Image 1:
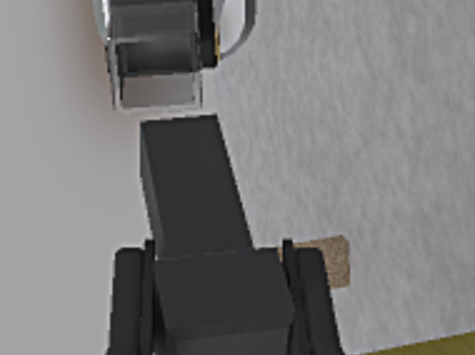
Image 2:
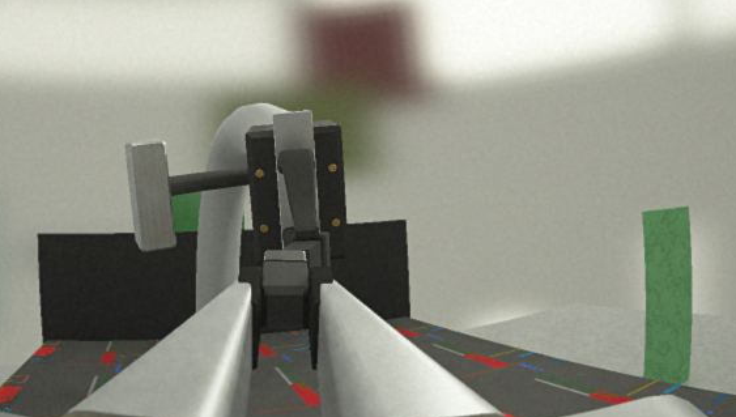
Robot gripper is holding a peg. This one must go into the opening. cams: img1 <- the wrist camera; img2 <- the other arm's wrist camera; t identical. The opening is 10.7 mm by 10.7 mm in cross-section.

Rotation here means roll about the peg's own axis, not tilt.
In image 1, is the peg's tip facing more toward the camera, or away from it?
Away
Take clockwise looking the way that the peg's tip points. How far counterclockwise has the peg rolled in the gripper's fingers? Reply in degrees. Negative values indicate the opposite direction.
-1
